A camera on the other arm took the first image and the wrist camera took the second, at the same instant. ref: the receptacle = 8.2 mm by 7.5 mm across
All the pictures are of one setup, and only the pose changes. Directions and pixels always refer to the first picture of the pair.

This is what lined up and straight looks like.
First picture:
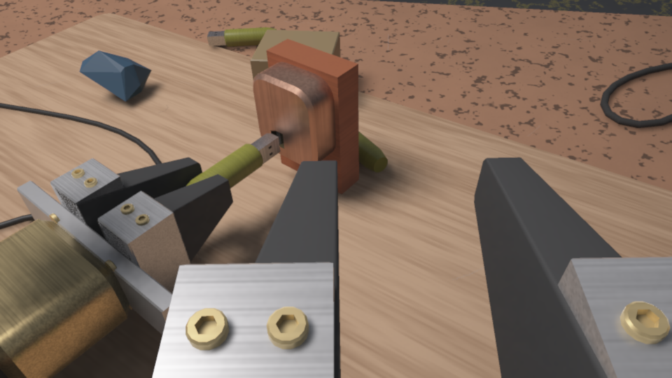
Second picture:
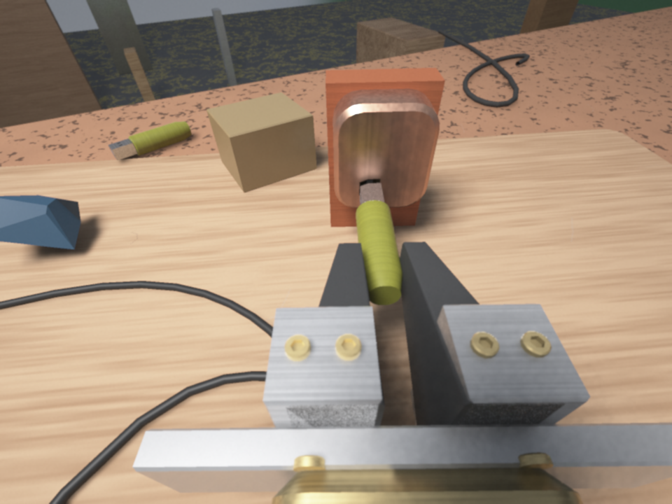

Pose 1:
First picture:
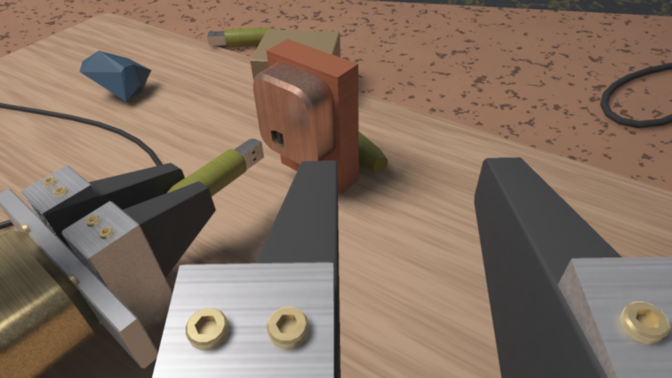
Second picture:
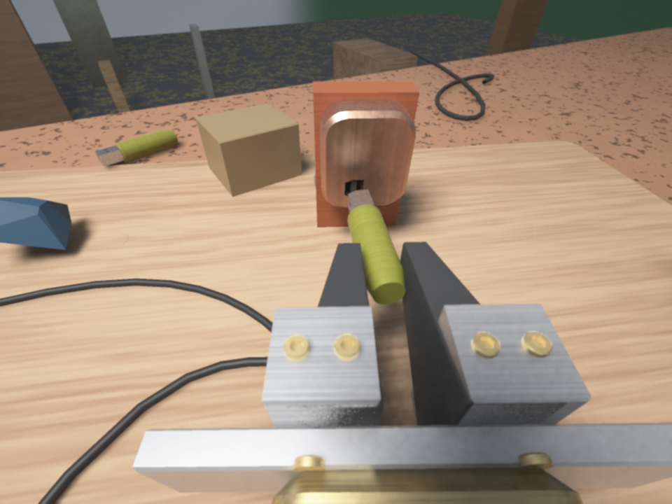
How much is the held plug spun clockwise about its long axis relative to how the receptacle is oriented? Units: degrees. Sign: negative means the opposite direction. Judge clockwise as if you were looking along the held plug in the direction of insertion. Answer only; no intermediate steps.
-2

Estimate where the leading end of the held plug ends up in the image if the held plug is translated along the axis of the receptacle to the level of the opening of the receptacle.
(276, 133)

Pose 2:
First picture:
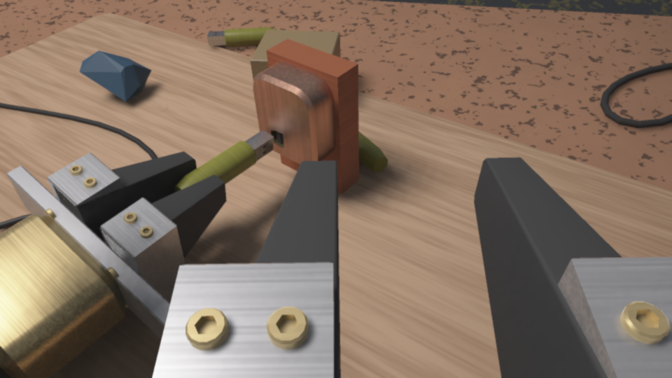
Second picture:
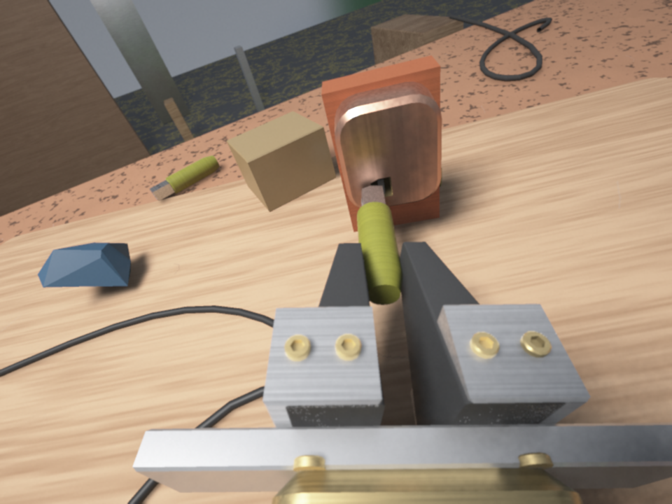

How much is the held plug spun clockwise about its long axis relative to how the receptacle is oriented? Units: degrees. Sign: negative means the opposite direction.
11

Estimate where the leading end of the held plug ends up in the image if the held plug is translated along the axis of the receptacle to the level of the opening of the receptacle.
(271, 136)

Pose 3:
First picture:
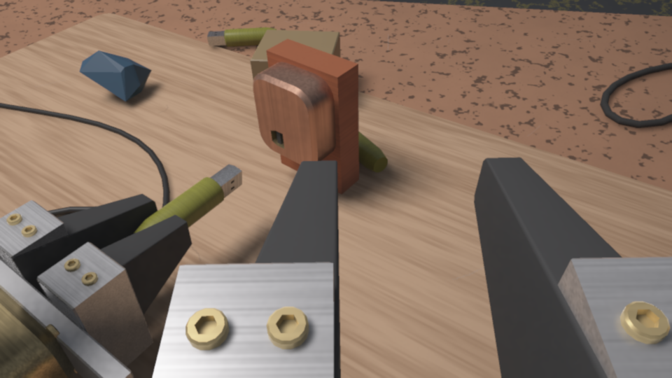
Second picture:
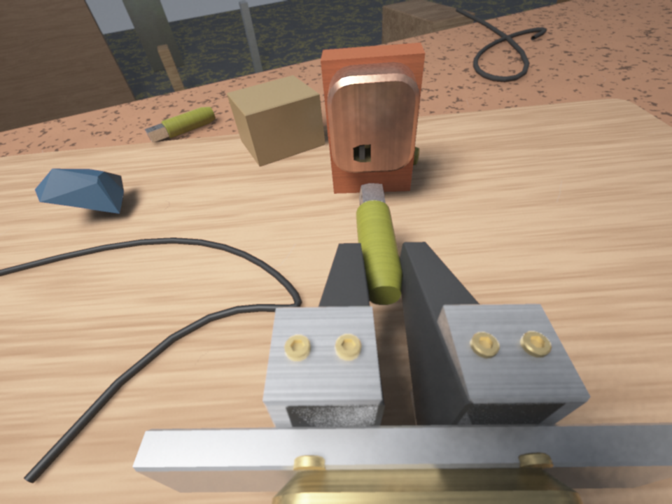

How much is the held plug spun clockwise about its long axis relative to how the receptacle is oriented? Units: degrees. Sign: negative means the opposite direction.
10

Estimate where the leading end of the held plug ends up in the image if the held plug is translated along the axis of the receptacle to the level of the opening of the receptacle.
(281, 140)

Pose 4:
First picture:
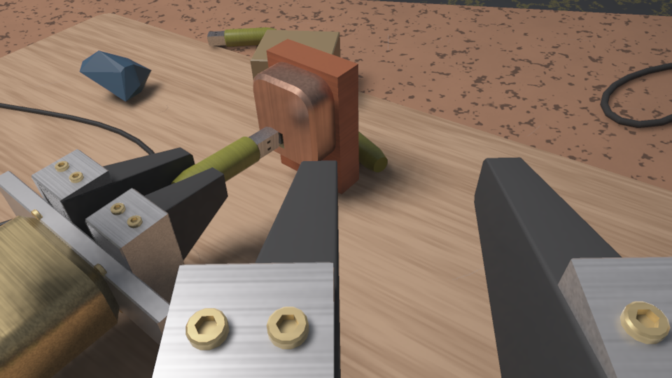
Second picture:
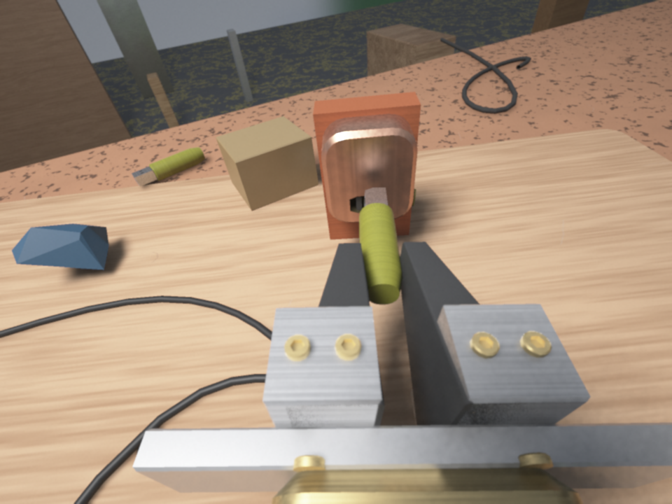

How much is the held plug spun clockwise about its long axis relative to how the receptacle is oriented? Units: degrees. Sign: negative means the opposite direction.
4

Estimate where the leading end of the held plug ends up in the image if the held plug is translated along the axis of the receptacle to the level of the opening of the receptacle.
(285, 127)
